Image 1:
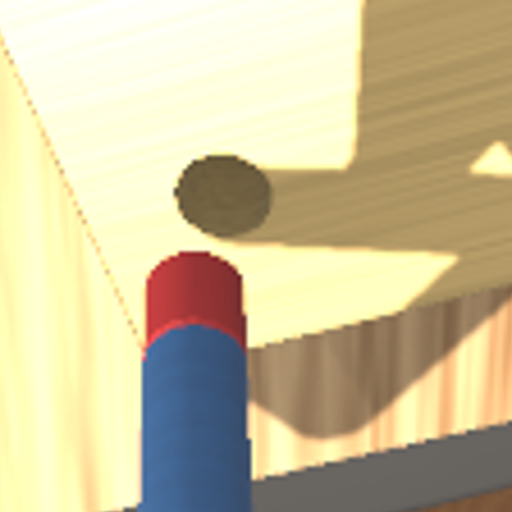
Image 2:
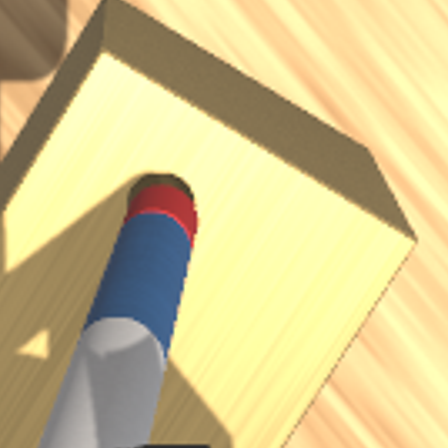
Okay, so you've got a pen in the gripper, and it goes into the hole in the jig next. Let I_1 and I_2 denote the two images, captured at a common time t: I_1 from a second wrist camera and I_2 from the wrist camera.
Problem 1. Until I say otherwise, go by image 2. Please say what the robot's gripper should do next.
Swing the pen's tail end 7 degrees right, pivoting on its leading end. Shift the pen 3 mm away from the camera. Then push it straight in.
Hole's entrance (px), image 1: (223, 195)
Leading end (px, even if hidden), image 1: (194, 284)
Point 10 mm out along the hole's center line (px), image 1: (215, 248)
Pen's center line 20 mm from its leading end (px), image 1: (195, 420)
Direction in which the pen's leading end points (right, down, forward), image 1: [0.00, -0.56, 0.83]
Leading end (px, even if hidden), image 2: (163, 217)
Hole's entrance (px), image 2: (161, 205)
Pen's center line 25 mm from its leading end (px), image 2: (142, 284)
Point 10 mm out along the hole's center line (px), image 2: (162, 228)
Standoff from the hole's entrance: 13 mm
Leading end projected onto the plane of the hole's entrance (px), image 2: (161, 187)
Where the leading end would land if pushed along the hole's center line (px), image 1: (206, 212)
